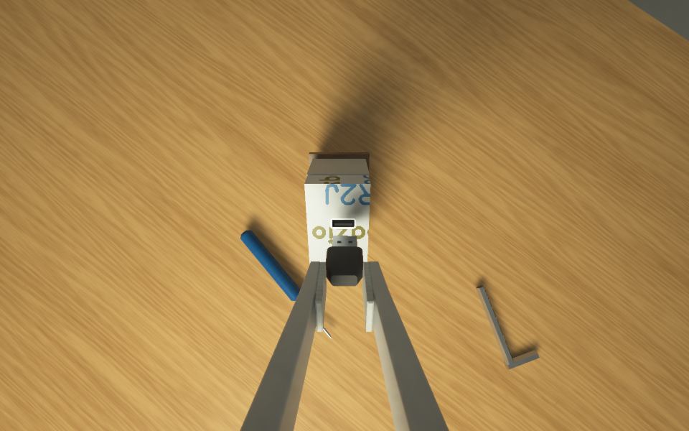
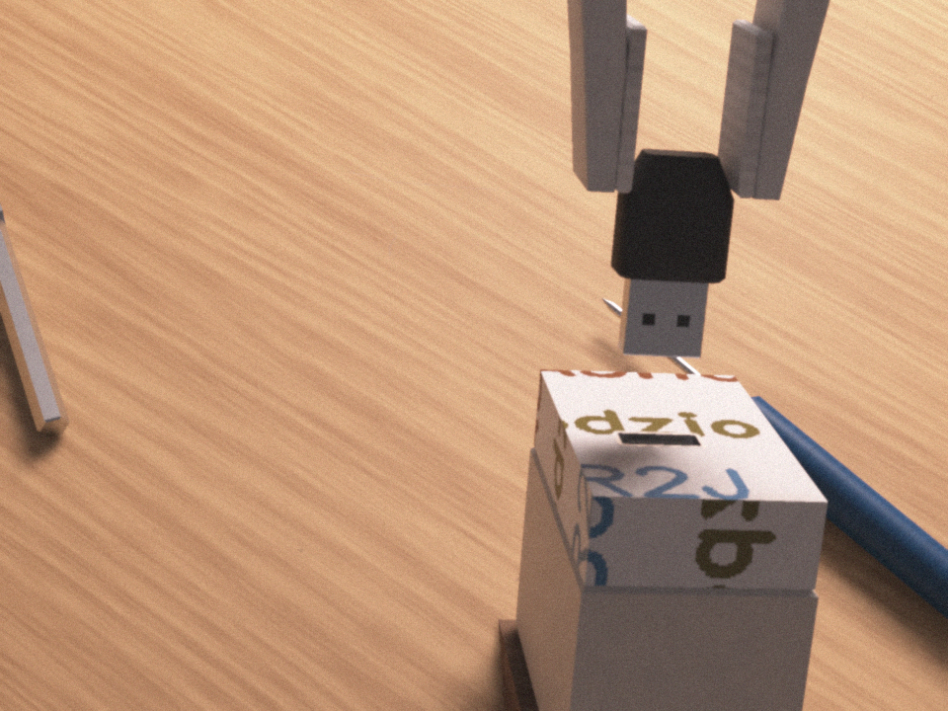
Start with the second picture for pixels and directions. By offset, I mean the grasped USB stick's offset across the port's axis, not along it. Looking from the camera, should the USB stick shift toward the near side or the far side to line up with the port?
Near side

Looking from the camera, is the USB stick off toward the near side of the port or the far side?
Far side

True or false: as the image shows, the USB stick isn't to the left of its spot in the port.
False

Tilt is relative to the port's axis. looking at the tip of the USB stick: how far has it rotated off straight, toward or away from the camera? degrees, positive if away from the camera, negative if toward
-3.4°
